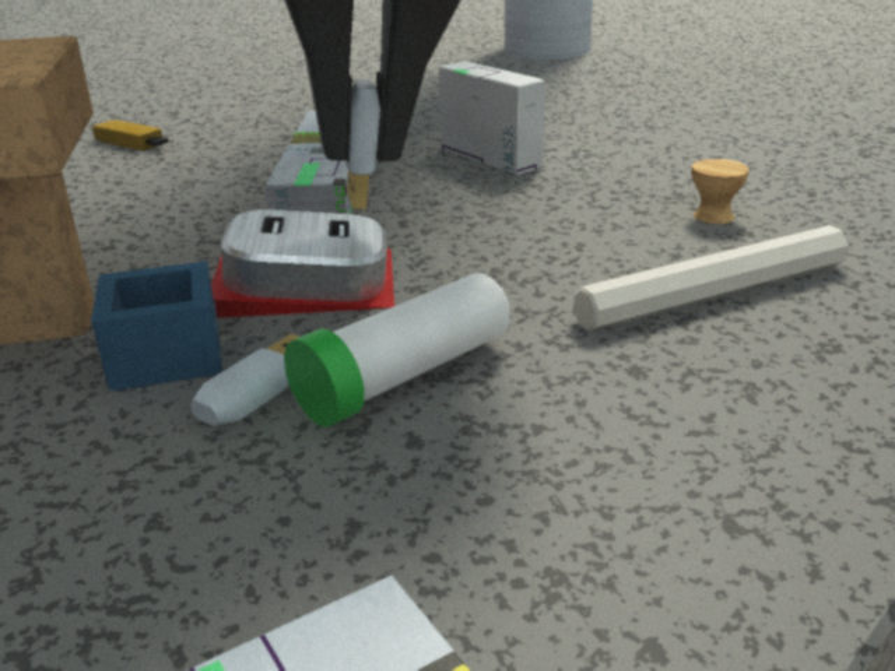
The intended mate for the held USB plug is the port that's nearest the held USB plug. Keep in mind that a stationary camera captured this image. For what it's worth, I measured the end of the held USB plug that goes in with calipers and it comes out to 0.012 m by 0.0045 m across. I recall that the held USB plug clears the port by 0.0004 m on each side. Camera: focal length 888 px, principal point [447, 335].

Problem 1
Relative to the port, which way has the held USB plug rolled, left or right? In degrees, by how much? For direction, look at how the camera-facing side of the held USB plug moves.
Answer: right, 10°

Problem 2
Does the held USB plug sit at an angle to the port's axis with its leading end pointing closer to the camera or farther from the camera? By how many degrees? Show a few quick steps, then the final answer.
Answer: If it were straight, the held USB plug would be seen about 70° from end-on
It's seen about 65° from end-on
Its back end leans 70 - 65 = 5° closer to the camera, so its leading end points farther from the camera
Final answer: farther, 5°

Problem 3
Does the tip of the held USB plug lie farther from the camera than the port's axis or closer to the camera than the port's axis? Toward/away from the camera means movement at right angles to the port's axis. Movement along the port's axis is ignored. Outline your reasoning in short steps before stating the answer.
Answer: Leading end at [356, 201], port at [339, 228]
Gap along the axis ≈ 8.1 mm
Pushed straight in, it lands at [355, 224]
Its miss has a component of 4.6 px farther from the camera
Scale that way ≈ 1.18 px/mm
Offset = 4.6 / 1.18 = 3.9 mm
Final answer: farther

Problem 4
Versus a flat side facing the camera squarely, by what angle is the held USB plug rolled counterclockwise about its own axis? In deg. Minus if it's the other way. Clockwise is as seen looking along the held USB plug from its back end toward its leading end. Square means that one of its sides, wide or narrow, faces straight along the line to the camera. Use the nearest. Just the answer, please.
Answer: 11

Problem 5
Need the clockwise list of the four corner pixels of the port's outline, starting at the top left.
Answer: [331, 220], [347, 221], [346, 236], [330, 235]

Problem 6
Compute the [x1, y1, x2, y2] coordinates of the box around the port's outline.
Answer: [330, 220, 347, 236]

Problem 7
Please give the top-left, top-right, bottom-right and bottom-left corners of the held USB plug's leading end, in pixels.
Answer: [346, 193], [360, 193], [366, 209], [352, 209]

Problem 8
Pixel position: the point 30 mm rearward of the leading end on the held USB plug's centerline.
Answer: [363, 109]

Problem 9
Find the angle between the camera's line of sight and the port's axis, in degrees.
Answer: 68°

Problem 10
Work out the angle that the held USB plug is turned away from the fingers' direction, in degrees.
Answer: 5°

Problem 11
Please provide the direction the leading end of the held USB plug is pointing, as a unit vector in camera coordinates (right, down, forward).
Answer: [-0.13, 0.83, 0.54]
